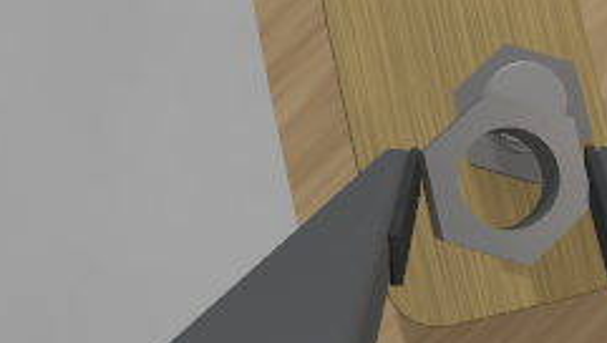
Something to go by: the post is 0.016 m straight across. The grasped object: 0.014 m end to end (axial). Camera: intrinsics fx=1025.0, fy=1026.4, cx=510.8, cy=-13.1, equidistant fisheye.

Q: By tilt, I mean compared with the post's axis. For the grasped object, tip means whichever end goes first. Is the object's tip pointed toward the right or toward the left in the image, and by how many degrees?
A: Toward the left, 10°
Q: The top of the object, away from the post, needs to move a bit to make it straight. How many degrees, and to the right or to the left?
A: 10° to the left
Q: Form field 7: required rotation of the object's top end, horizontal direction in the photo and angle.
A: Left, 10°
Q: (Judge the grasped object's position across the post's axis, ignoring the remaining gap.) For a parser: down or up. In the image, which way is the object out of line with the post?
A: down
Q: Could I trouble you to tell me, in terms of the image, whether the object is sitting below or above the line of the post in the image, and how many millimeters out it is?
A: Below, 14.4 mm
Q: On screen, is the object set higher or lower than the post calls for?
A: lower
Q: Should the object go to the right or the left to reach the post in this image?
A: The right
